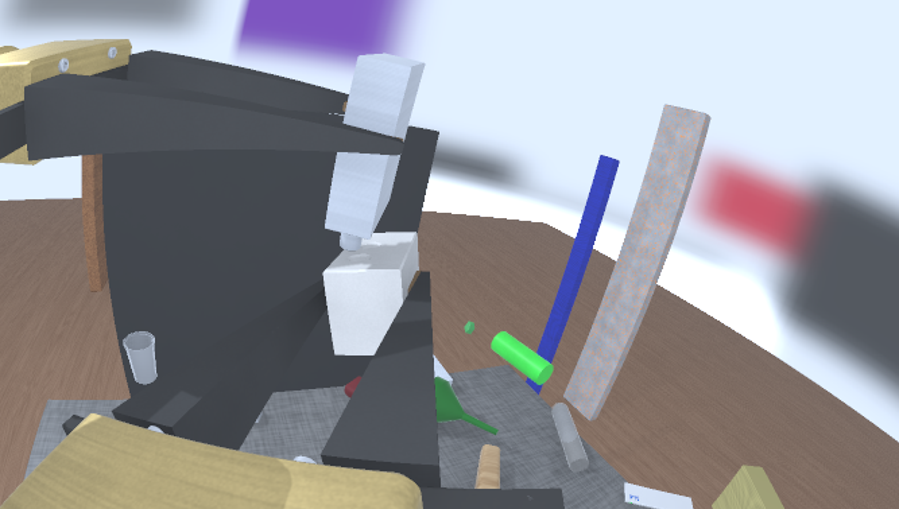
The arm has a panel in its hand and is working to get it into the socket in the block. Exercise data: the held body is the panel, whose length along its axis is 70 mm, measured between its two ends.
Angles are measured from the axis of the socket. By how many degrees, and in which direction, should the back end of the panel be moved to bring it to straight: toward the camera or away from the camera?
16°, away from the camera
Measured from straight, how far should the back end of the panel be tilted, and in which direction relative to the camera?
16°, away from the camera
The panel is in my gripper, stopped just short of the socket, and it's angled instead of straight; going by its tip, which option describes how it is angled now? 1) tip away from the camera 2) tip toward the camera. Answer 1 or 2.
1
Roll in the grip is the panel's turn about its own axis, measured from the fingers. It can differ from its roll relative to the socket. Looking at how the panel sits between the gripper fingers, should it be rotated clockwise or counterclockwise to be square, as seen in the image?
Counterclockwise
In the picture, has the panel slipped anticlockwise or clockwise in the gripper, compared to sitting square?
clockwise
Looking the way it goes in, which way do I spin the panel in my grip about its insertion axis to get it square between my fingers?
Counterclockwise
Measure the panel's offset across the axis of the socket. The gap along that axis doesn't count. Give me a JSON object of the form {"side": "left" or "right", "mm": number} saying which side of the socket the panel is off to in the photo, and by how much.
{"side": "left", "mm": 3}
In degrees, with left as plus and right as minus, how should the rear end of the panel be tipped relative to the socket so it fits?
+14°
